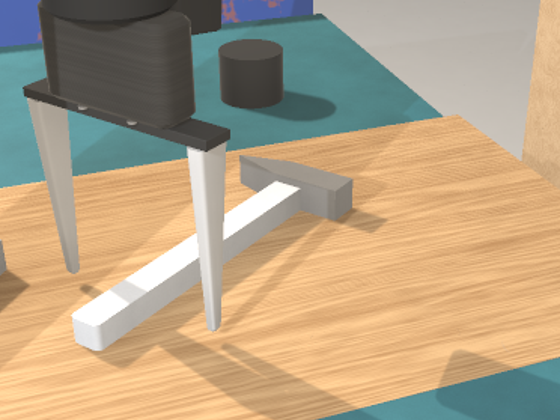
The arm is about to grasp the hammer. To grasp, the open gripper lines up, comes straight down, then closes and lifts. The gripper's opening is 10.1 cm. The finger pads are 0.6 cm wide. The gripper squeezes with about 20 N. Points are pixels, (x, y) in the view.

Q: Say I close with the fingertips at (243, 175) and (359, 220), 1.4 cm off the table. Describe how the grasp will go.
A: It's held firmly, and lifts cleanly.
